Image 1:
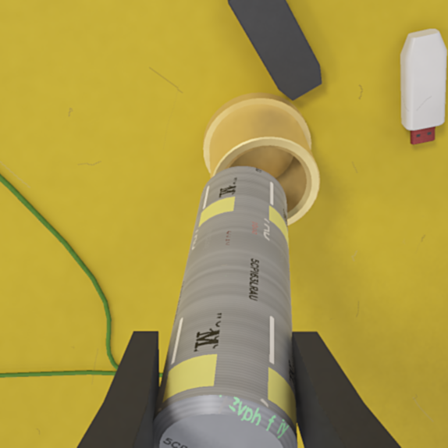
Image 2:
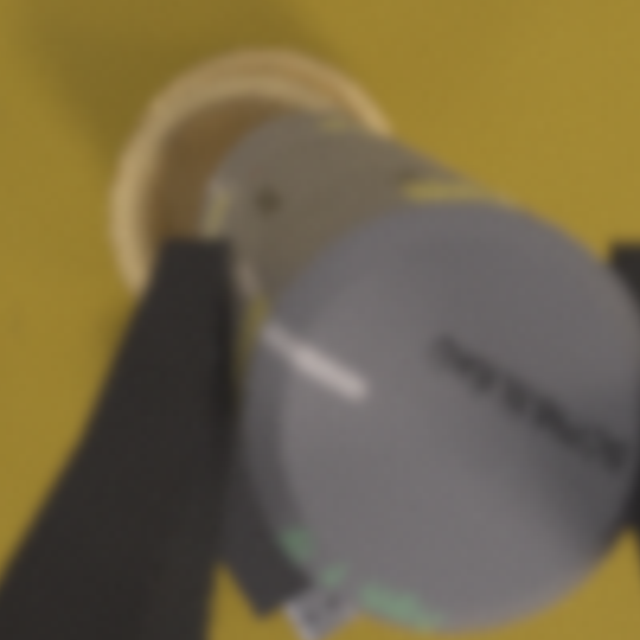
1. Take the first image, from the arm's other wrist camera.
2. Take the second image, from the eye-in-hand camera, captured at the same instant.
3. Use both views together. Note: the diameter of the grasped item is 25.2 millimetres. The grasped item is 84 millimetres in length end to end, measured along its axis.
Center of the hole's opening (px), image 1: x=265, y=187
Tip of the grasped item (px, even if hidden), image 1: x=243, y=200
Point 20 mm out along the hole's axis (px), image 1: x=273, y=223
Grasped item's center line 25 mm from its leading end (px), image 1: x=239, y=250
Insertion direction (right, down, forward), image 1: [0.01, -0.55, 0.83]
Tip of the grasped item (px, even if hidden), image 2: x=313, y=222
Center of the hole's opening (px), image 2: x=252, y=214
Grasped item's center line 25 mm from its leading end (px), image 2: x=340, y=258
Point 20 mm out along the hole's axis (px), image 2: x=241, y=239
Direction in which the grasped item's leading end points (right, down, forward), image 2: [-0.11, 0.05, 0.99]
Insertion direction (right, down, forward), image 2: [0.01, 0.06, 1.00]
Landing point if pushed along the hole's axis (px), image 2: x=314, y=213
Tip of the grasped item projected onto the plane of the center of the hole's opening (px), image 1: x=241, y=188

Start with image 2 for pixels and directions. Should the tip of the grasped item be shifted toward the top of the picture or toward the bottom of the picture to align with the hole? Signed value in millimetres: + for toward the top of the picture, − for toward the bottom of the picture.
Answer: -0.2

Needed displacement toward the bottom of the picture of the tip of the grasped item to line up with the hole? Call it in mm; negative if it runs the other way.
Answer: 0.2

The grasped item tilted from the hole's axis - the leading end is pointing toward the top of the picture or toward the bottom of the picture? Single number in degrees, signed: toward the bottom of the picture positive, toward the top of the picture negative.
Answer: 0

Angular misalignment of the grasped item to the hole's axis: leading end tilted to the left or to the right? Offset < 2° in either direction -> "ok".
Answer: Left

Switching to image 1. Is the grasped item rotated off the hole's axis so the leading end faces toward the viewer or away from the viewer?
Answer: Away

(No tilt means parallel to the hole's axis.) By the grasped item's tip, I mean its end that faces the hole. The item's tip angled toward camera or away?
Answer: away
